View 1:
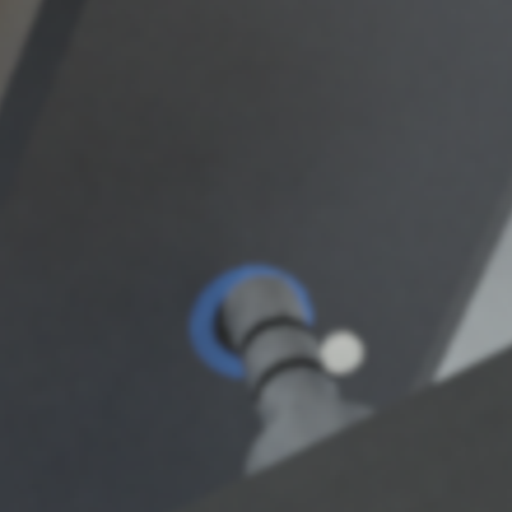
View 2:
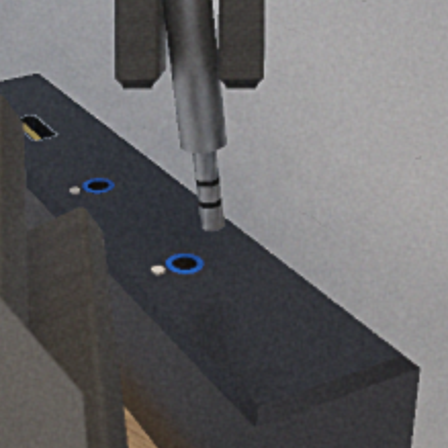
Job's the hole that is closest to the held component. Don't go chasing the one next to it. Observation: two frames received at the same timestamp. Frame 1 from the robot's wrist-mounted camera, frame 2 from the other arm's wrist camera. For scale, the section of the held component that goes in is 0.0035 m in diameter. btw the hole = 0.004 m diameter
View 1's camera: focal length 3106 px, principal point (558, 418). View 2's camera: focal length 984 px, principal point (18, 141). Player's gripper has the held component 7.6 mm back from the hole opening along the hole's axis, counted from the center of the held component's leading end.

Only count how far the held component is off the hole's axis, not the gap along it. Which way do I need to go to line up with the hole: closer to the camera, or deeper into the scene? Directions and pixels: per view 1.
Deeper into the scene.

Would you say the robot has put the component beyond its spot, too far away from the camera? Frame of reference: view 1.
No

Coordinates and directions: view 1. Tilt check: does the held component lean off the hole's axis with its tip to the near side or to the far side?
Near side
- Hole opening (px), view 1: (251, 322)
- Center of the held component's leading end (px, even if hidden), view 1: (258, 301)
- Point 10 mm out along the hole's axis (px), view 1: (289, 413)
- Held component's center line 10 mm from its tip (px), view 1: (304, 418)
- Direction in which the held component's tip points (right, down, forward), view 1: [-0.28, -0.54, 0.80]
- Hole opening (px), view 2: (184, 263)
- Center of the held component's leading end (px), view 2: (213, 228)
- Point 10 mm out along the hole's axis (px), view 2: (184, 208)
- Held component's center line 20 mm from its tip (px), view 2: (199, 106)
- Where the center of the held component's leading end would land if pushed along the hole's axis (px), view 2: (212, 270)
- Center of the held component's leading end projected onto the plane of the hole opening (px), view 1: (231, 235)

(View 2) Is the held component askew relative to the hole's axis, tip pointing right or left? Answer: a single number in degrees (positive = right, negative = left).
6

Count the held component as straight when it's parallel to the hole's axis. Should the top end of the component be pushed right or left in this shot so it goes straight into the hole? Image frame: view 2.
Right.
